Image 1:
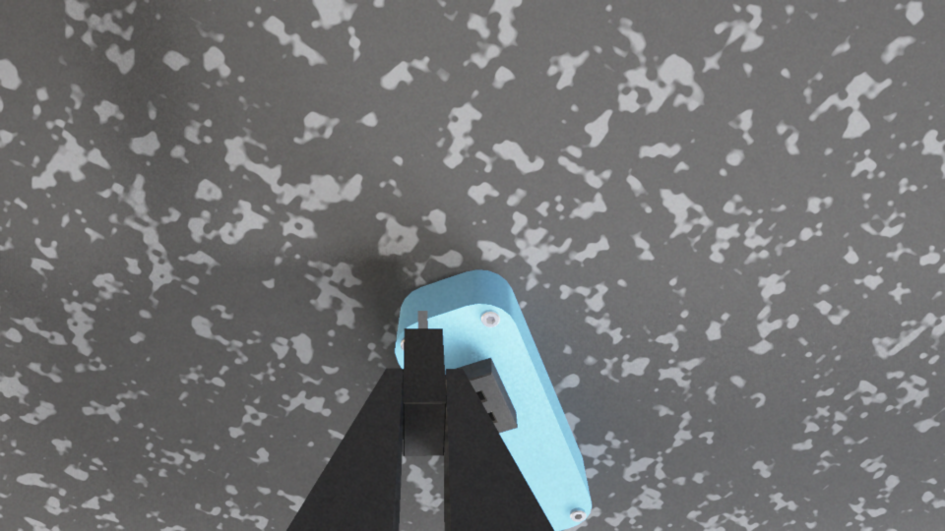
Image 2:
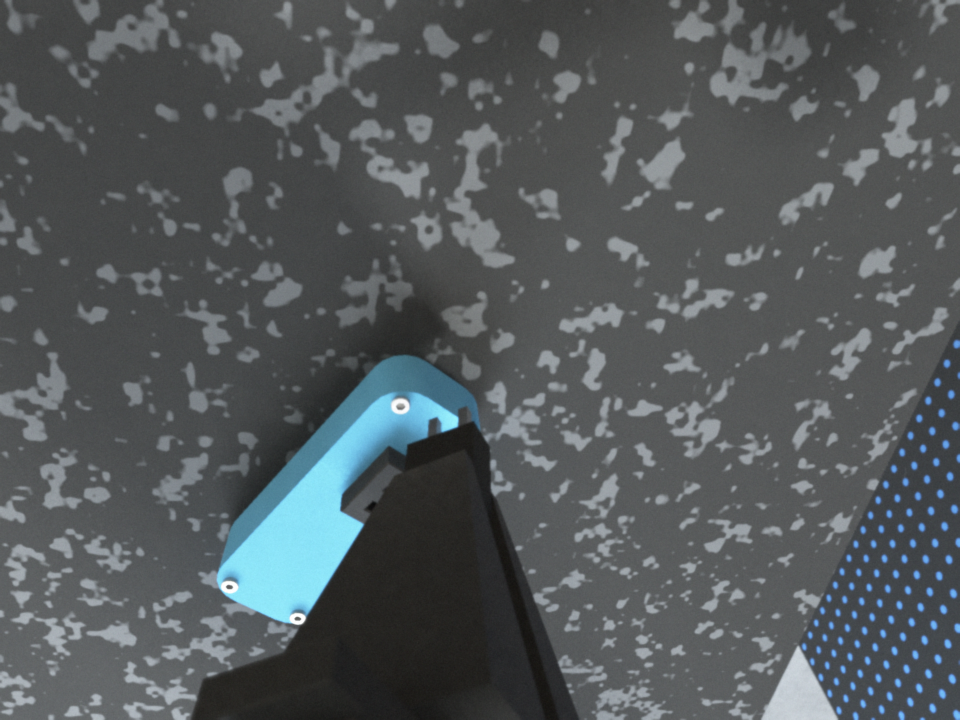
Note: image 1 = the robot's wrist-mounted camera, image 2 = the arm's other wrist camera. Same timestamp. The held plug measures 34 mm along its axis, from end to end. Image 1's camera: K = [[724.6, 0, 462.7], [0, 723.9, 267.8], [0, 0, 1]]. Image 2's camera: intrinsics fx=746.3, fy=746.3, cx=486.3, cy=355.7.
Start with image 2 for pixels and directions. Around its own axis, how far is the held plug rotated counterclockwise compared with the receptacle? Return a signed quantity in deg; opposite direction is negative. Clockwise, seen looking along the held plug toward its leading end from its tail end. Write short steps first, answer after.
Across its leading end, its midline runs from (430, 423) to (469, 409)
Matched to the receptacle, that would run from (436, 428) to (463, 403)
So it's rolled about 24° clockwise
So: -24
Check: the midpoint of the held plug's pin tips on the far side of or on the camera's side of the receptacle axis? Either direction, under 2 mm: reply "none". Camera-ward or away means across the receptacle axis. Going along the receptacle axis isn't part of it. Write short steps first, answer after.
Image 2: leading end at (449, 416), receptacle at (383, 499)
Image 1: leading end at (422, 326), receptacle at (483, 408)
Let g be the gap along the axis, d the offset away from image 2's camera, and s the offset to the right in image 2
s ≈ 17.0 mm
In image 2 it looks -20.0 mm out along the axis: 0.66 g + 0.75 d - 0.05 s = -20.0
In image 1 it looks -14.5 mm across the axis (right is positive): 0.85 d + 0.52 s = -14.5
Solving: g = 2.2 mm, d = -27.5 mm
So: camera's side
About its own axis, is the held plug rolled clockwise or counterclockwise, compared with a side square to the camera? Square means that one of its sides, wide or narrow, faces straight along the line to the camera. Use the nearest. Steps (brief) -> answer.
Across its leading end, its midline runs from (430, 423) to (469, 409)
Square to the camera, that would run from (428, 415) to (471, 416)
So it's rolled about 28° counterclockwise
So: counterclockwise
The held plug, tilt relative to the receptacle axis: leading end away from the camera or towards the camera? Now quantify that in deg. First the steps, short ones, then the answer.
If it were straight, the held plug would be seen about 35° from end-on
It's seen about 41° from end-on
Its tail end leans 41 - 35 = 6° away from the camera, so its leading end points towards the camera
So: towards, 6°
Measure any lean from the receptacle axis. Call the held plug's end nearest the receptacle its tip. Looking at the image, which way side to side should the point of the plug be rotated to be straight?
Left
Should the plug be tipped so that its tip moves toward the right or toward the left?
Its tip should move toward the left.
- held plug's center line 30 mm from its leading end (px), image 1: (424, 417)
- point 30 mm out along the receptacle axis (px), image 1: (485, 492)
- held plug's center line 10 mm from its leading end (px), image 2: (448, 444)
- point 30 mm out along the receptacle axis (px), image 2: (379, 587)
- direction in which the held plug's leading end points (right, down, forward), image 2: [-0.02, -0.59, 0.80]
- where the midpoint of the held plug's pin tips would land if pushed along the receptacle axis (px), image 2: (449, 411)
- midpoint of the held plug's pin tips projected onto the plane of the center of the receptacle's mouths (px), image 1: (423, 322)
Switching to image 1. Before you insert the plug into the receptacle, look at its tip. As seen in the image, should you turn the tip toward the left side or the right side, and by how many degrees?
The right side, 3 degrees
